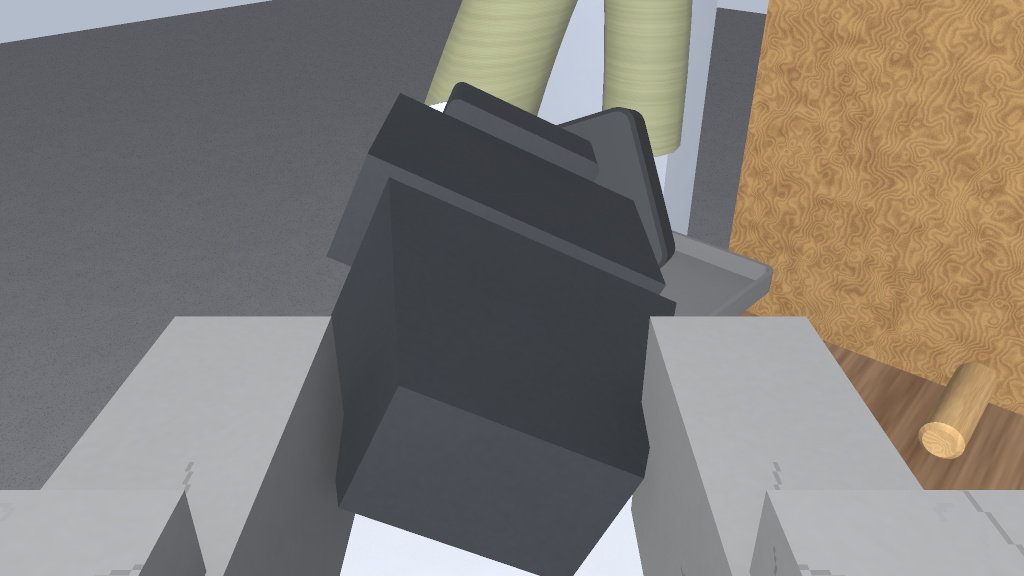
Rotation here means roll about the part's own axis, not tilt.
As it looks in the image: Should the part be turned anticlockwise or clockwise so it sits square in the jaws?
Anticlockwise
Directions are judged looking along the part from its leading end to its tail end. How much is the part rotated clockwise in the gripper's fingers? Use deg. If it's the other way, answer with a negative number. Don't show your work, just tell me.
-25
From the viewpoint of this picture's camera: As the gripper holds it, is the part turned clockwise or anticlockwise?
Clockwise
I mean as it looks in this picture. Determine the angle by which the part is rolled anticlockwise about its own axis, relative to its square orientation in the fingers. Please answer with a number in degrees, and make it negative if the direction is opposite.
-25
